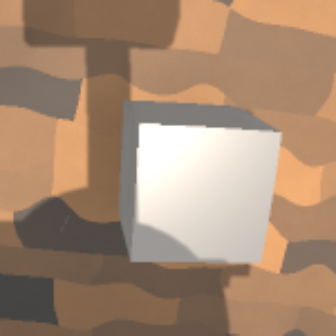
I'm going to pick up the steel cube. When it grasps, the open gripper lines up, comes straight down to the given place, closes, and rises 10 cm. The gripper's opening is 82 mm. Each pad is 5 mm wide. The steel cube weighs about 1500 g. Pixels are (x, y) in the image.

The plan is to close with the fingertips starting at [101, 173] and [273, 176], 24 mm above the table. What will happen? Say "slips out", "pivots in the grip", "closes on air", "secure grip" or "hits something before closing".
secure grip
